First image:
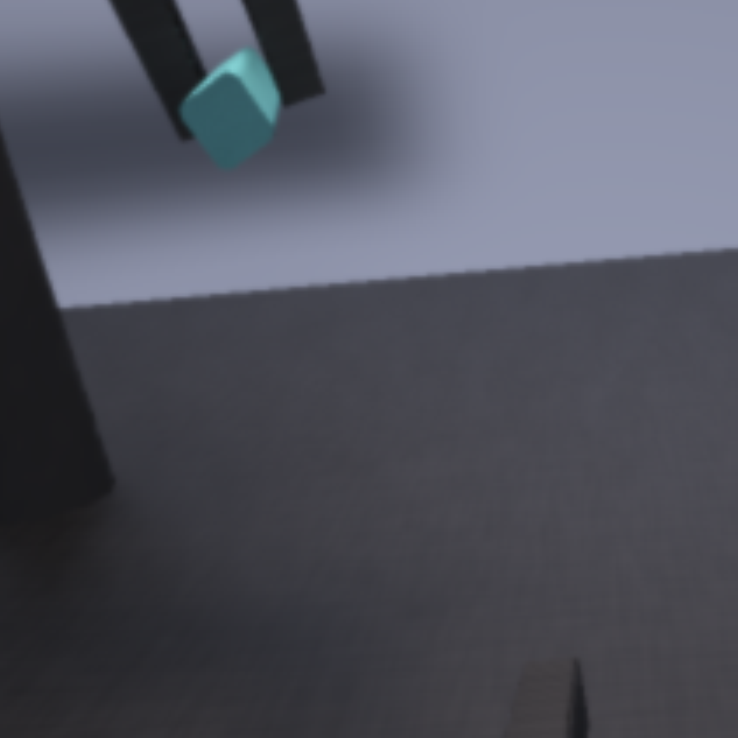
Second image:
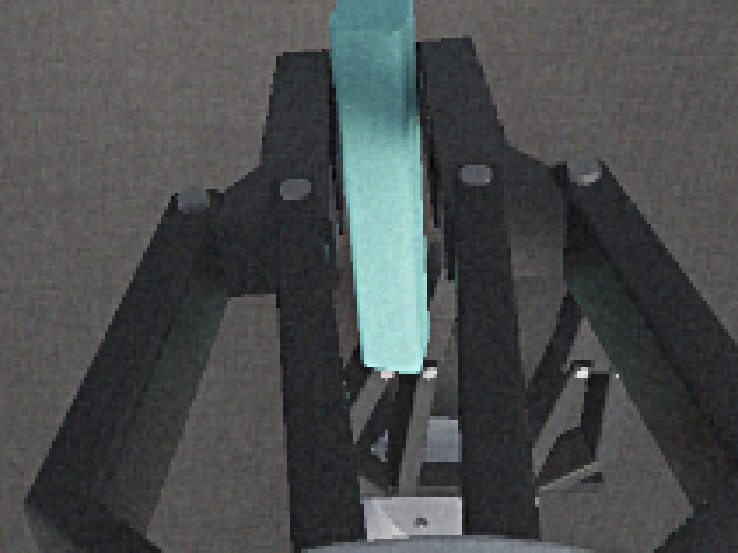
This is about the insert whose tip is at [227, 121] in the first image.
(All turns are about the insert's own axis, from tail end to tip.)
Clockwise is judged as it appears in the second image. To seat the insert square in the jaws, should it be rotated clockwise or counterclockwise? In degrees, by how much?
counterclockwise, 15°
